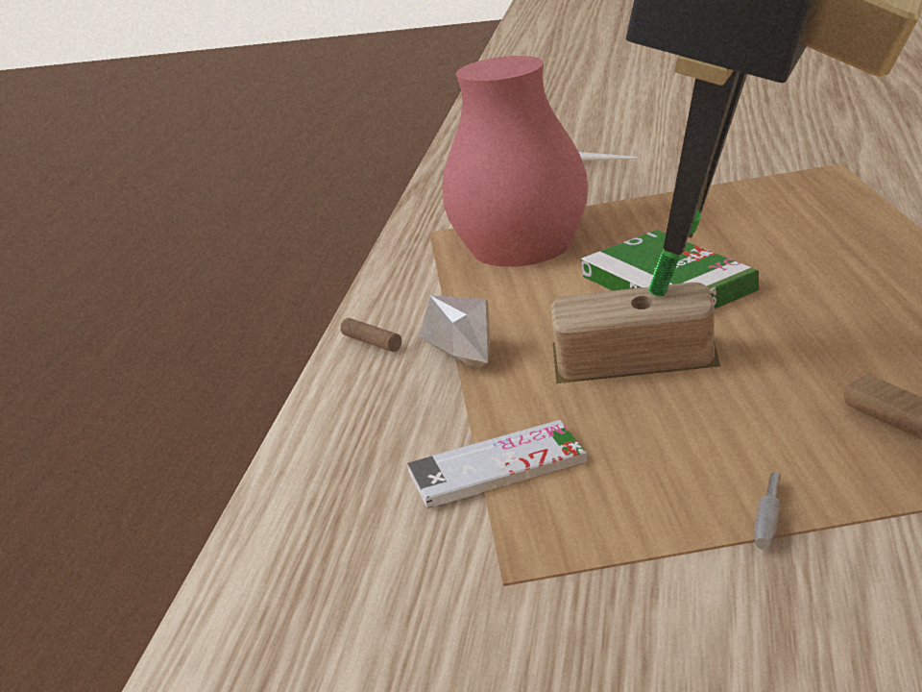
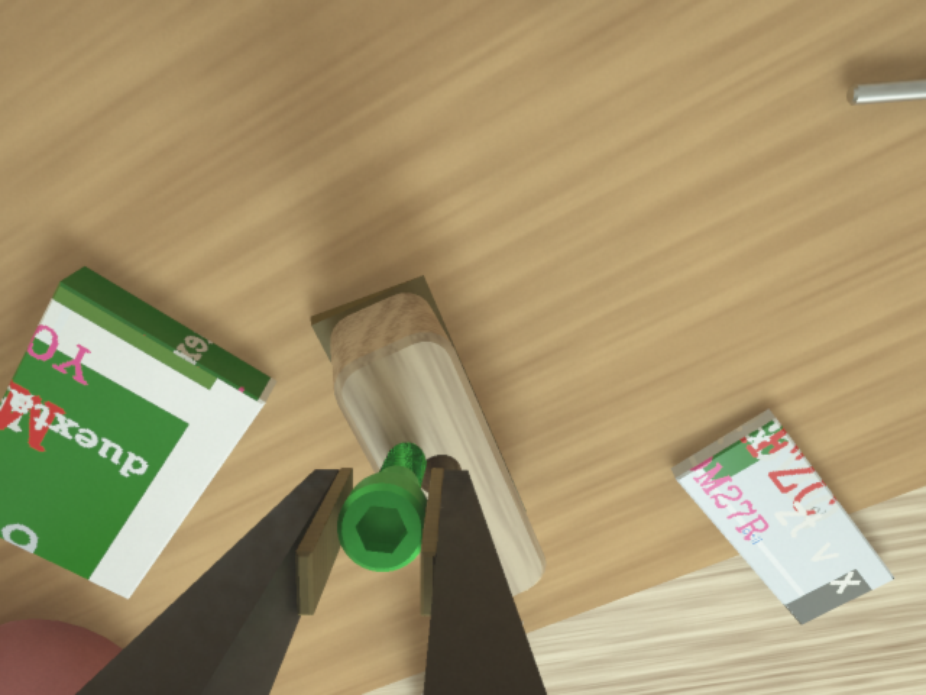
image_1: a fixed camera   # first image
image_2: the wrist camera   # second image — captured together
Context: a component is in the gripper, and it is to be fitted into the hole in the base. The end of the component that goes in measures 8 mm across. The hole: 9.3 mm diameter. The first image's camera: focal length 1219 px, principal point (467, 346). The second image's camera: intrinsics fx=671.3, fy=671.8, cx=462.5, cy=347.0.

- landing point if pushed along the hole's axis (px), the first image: (656, 294)
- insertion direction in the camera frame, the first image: [0.14, 0.74, 0.65]
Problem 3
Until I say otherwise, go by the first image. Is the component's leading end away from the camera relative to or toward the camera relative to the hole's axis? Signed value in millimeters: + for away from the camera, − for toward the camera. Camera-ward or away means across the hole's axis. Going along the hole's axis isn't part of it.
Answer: 5.1
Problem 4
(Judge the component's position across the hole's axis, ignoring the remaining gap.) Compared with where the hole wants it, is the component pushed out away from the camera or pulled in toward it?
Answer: Pushed out
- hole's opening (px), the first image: (641, 302)
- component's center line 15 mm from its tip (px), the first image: (667, 262)
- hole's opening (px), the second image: (439, 474)
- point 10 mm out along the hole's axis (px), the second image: (448, 502)
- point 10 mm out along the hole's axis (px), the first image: (640, 284)
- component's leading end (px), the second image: (406, 461)
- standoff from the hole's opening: 1.5 mm
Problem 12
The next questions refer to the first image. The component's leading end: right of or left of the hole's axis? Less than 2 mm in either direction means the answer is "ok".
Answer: right
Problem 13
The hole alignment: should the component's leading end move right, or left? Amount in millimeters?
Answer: left, 6.5 mm
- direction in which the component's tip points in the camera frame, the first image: [-0.22, 0.78, 0.59]
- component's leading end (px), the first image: (656, 291)
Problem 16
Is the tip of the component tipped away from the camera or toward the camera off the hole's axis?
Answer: toward
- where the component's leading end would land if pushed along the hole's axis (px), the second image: (405, 457)
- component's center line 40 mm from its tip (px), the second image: (382, 527)
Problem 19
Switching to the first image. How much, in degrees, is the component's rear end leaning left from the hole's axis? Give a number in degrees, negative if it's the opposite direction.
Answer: -20
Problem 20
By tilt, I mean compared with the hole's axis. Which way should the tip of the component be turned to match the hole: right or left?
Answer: Right
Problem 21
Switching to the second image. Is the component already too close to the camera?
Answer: Yes
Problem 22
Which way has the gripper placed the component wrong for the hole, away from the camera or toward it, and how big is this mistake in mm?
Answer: Toward the camera, 6.2 mm.
